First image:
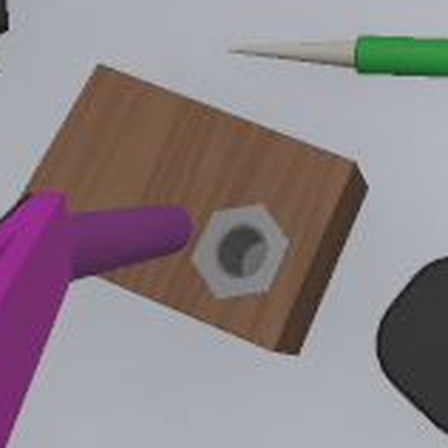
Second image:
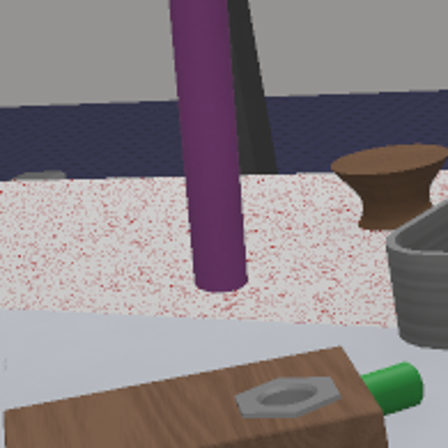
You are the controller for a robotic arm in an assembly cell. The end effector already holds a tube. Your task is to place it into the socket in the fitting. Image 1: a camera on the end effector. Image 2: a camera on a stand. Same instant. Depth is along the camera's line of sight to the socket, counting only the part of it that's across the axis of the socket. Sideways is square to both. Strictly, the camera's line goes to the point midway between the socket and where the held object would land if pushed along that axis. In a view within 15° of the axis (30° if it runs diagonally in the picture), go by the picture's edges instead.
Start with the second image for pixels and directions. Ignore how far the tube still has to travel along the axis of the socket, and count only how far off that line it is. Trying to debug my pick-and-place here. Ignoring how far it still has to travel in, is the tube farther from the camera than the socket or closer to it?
Closer
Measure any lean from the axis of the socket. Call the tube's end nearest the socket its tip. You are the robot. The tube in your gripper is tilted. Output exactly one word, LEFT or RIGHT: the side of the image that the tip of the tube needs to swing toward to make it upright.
RIGHT
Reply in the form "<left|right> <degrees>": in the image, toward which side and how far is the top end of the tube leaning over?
right 5.5
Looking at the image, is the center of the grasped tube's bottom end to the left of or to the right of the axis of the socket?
left
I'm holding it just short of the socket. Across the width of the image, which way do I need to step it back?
To the right.
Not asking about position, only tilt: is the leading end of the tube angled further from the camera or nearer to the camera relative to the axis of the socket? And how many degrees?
10.3° further
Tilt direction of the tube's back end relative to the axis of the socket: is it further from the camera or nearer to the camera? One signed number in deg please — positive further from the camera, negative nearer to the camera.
-10.3
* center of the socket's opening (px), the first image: (240, 250)
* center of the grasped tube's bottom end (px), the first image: (167, 229)
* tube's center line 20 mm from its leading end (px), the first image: (132, 235)
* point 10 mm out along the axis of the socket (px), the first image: (229, 244)
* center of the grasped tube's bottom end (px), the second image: (221, 281)
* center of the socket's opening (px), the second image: (287, 394)
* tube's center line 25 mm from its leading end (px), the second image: (210, 156)
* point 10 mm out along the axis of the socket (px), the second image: (278, 346)
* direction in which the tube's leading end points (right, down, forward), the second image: [-0.04, 0.84, 0.54]
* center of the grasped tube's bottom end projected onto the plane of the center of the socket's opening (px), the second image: (245, 406)
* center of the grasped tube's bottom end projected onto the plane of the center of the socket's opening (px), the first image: (201, 246)
